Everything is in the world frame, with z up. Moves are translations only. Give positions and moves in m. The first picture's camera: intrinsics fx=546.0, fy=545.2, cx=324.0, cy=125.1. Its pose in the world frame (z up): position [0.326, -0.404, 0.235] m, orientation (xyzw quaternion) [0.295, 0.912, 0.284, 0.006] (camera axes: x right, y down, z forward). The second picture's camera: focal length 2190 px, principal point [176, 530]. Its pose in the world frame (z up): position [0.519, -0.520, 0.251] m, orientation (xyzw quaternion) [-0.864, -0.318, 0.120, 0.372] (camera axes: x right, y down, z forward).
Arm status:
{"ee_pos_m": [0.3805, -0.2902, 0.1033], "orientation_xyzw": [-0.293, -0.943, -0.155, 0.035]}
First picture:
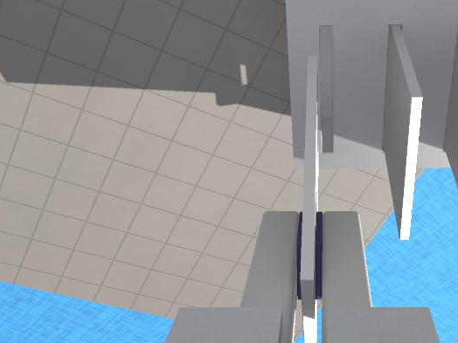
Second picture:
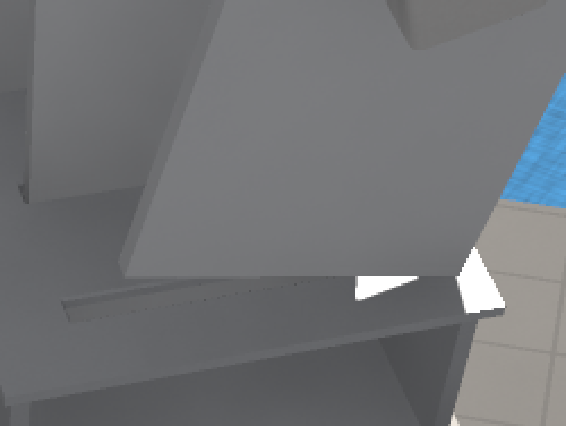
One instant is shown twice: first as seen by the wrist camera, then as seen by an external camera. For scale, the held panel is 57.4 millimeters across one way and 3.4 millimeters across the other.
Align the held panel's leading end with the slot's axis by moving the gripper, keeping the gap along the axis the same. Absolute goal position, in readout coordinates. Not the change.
[0.3733, -0.2917, 0.1041]
